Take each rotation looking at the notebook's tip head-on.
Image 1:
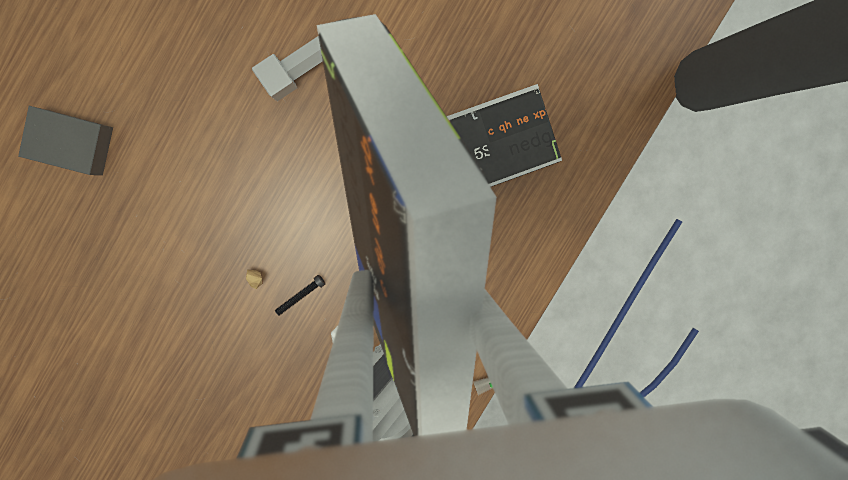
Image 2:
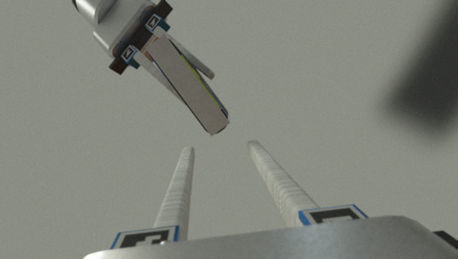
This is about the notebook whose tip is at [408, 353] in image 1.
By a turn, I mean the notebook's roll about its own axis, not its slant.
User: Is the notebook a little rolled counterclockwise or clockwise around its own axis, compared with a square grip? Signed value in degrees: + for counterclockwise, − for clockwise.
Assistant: -14
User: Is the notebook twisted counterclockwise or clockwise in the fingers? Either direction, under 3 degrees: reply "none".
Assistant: Clockwise
